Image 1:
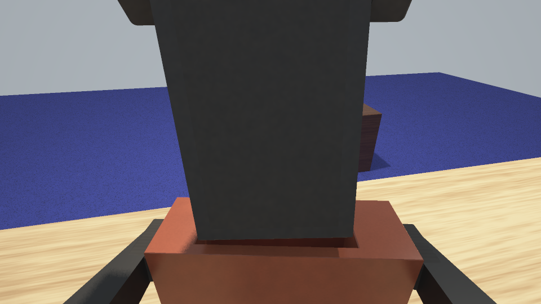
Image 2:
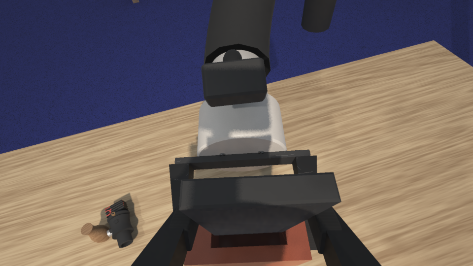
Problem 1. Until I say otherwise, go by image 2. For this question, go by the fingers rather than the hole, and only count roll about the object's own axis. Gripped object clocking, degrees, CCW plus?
+3.7°
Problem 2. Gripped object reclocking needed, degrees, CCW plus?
-3.7°
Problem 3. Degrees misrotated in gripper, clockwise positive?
-3.7°
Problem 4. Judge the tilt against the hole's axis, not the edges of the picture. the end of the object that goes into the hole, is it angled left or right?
left
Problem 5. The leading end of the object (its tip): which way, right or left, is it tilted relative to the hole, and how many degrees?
Left, 2.9°
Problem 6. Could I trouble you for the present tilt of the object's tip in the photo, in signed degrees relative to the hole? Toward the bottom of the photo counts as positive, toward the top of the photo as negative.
-5.3°
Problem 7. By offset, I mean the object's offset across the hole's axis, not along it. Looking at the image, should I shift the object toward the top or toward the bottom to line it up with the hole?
Shift it toward the bottom of the image.
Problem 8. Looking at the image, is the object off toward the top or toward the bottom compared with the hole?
It's off toward the top of the image.
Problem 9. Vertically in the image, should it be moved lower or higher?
Lower
